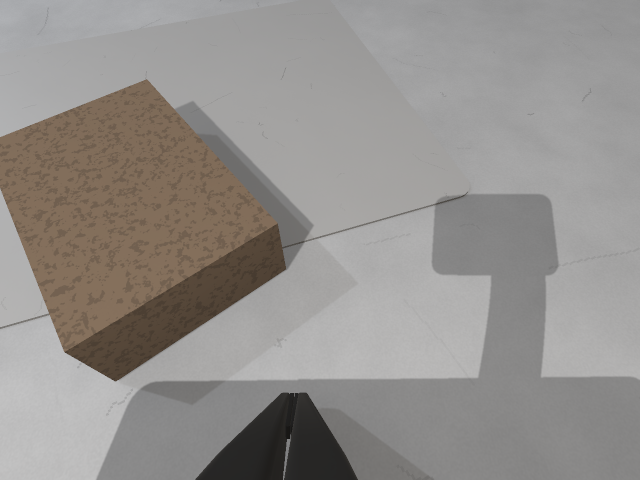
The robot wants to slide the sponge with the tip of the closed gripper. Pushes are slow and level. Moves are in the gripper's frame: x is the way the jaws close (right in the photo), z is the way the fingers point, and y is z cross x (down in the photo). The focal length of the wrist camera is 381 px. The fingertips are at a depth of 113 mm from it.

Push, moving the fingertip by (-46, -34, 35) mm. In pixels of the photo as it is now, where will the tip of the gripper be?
(173, 260)

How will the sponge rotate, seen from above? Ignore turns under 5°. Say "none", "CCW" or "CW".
none
